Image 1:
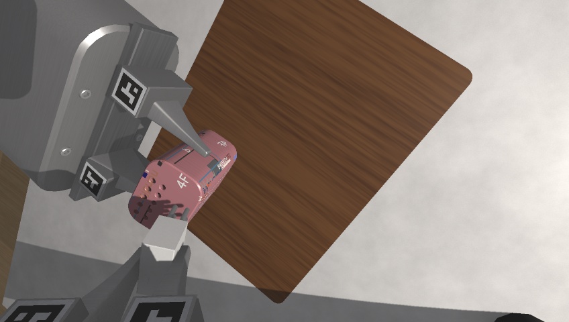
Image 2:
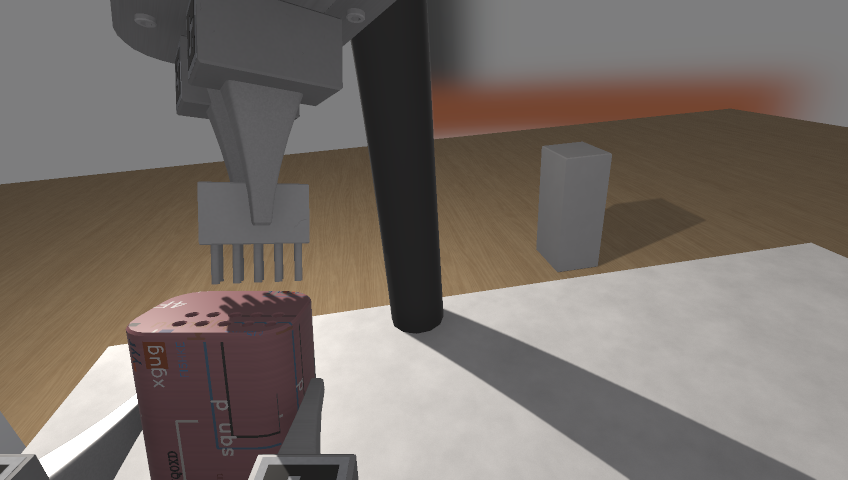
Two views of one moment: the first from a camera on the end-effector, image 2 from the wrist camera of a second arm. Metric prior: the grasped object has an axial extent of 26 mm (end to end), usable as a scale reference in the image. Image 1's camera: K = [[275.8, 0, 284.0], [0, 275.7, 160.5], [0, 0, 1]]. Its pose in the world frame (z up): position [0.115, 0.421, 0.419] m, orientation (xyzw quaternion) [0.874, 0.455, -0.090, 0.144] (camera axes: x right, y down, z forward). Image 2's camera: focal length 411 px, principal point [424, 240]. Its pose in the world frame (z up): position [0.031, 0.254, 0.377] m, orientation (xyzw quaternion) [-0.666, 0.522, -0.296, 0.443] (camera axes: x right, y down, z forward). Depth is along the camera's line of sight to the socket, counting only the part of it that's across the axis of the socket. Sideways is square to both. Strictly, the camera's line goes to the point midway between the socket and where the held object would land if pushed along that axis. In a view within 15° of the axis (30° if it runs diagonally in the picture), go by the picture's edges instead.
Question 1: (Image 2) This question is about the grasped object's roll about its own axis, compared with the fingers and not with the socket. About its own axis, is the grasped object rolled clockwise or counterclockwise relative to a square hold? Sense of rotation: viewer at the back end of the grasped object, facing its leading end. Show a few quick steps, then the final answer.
Across its leading end, its midline runs from [213, 282] to [302, 279]
Square in the fingers, that would run from [213, 284] to [300, 277]
So it's rolled about 19° clockwise
Answer: clockwise
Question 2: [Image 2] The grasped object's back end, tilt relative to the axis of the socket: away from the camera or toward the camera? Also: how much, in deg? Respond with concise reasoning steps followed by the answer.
If it were straight, the grasped object would be seen about 73° from end-on
It's seen about 83° from end-on
Its back end leans 83 - 73 = 10° away from the camera, so its leading end points toward the camera
Answer: 10° away
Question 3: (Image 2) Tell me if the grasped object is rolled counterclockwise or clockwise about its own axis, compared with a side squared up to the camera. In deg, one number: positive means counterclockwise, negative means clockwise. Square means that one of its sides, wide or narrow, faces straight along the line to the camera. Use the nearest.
-5
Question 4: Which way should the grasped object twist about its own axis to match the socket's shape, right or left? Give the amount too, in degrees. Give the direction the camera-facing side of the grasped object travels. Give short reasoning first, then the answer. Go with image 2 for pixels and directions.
Across its leading end, its midline runs from [213, 282] to [302, 279]
Matched to the socket, that would run from [218, 281] to [300, 280]
So it's rolled about 16° right
Answer: 16° left
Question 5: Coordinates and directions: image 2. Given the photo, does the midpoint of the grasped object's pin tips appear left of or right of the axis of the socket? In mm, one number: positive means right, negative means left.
7.4
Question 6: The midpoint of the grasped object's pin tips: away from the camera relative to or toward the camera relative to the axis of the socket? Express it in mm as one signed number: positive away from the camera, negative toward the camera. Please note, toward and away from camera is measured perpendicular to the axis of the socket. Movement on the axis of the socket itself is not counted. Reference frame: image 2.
16.0
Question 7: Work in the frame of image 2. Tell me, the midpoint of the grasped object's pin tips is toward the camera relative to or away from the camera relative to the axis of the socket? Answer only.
away
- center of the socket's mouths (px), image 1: [148, 200]
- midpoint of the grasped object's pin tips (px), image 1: [178, 225]
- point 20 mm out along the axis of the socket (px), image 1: [117, 225]
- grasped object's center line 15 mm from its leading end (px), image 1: [165, 251]
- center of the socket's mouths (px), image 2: [230, 318]
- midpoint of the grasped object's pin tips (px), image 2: [259, 280]
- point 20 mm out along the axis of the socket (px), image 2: [220, 233]
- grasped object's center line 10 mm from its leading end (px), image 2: [258, 243]
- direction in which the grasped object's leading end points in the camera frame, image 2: [0.01, 1.00, 0.04]
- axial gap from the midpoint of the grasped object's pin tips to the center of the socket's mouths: 3.4 mm
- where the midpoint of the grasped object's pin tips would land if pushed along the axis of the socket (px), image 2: [260, 292]
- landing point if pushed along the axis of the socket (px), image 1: [182, 221]
